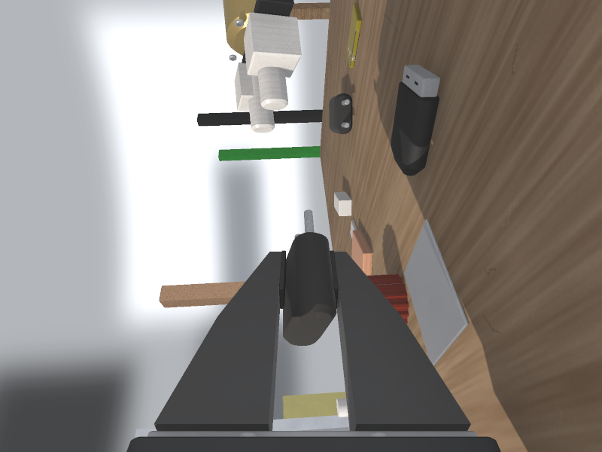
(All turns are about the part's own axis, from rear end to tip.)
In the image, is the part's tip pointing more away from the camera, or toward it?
away
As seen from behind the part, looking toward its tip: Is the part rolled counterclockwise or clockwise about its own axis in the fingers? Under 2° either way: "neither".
clockwise
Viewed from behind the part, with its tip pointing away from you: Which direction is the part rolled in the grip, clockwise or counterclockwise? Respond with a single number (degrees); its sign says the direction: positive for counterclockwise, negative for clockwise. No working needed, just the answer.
-15
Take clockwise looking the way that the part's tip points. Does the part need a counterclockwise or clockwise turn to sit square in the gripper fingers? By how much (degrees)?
counterclockwise, 15°
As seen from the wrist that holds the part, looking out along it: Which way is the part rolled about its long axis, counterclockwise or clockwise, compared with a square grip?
clockwise
